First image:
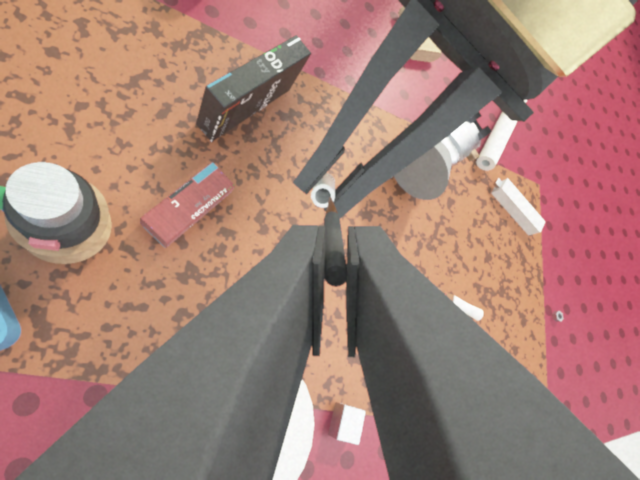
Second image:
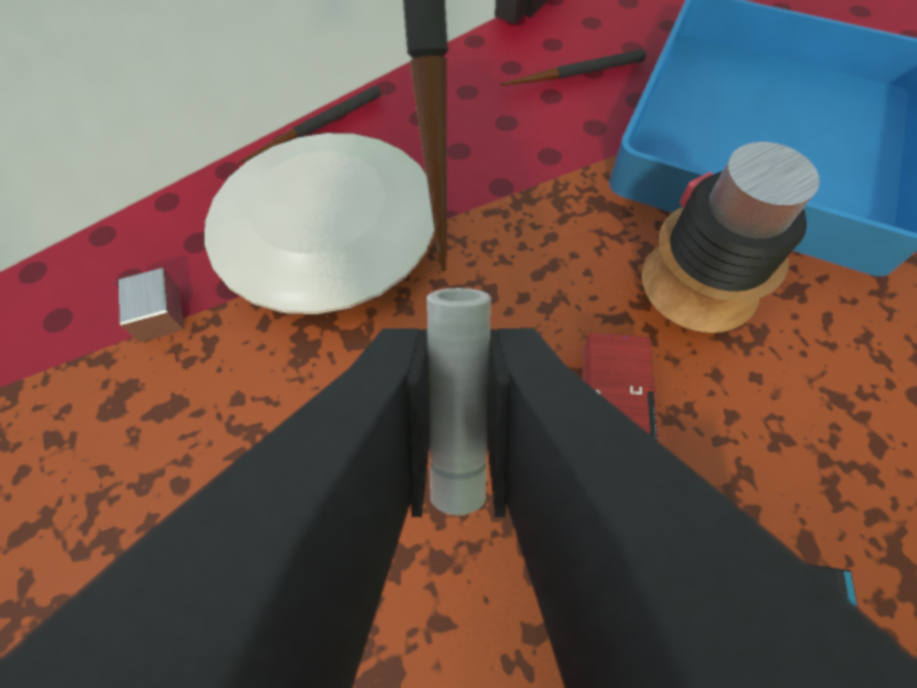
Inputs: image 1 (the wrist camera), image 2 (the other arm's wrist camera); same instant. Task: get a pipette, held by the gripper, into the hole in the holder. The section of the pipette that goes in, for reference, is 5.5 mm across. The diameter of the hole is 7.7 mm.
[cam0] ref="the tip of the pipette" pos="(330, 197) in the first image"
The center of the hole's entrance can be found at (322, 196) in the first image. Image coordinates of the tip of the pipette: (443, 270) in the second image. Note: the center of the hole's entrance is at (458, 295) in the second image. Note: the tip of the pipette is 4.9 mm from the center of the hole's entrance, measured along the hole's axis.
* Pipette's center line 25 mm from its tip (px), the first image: (331, 213)
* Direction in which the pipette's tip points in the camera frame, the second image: [0.06, 0.94, 0.32]
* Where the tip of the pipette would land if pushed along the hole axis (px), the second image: (443, 299)
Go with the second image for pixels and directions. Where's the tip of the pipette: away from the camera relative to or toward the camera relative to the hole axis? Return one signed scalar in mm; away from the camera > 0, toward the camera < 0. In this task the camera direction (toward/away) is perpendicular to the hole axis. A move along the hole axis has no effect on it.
-3
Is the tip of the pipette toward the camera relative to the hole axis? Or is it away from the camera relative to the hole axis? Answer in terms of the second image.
Toward
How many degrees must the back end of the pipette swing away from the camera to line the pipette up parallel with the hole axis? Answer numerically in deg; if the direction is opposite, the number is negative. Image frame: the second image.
-1
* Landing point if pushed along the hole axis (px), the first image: (330, 195)
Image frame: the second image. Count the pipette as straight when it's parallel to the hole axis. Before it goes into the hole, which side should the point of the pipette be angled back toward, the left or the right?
It should be angled back toward the left.
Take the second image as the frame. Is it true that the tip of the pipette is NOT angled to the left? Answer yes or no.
yes
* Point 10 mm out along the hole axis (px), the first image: (321, 200)
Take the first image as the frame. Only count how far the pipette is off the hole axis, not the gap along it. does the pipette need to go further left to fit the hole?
yes
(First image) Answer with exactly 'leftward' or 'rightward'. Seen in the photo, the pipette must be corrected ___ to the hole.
leftward
